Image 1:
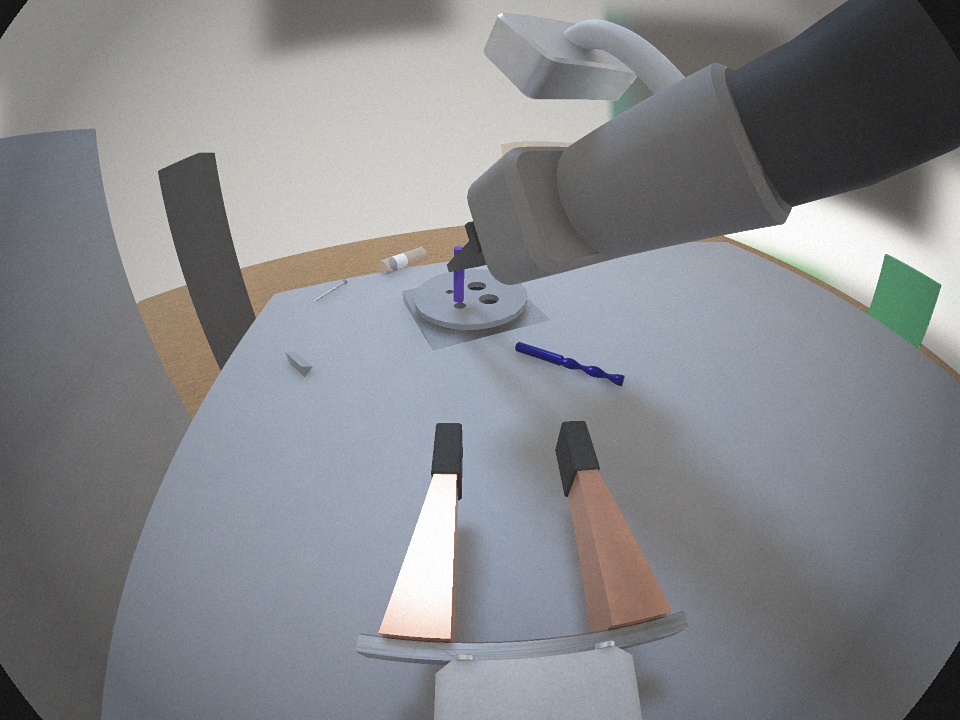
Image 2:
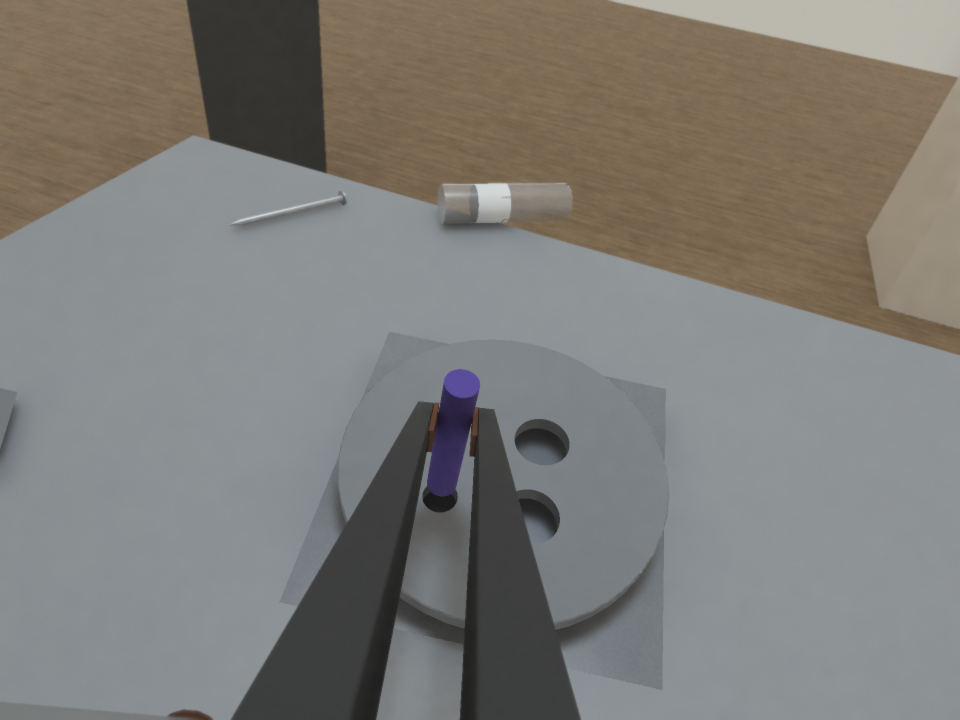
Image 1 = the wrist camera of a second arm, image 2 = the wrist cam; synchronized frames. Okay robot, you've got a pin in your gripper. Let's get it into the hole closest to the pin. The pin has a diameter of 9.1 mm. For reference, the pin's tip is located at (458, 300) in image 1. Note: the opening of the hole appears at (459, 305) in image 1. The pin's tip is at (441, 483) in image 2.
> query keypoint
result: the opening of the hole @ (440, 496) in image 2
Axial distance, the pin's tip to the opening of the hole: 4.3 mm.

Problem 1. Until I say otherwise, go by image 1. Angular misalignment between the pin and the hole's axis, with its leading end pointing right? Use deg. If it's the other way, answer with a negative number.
-3
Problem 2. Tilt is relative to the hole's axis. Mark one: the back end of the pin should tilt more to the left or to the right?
left
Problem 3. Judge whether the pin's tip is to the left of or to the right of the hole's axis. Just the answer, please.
Left
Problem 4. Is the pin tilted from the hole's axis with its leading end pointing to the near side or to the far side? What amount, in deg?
Near side, 1°
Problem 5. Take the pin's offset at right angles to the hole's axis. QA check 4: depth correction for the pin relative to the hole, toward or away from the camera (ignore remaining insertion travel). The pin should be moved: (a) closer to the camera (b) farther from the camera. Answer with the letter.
a
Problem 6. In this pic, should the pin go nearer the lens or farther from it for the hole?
Nearer
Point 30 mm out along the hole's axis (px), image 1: (458, 275)
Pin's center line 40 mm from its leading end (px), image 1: (459, 258)
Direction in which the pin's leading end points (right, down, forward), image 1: [-0.03, 0.80, 0.60]
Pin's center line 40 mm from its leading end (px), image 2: (457, 404)
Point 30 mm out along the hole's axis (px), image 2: (444, 441)
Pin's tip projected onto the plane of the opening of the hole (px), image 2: (441, 490)
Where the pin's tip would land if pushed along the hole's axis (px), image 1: (458, 304)
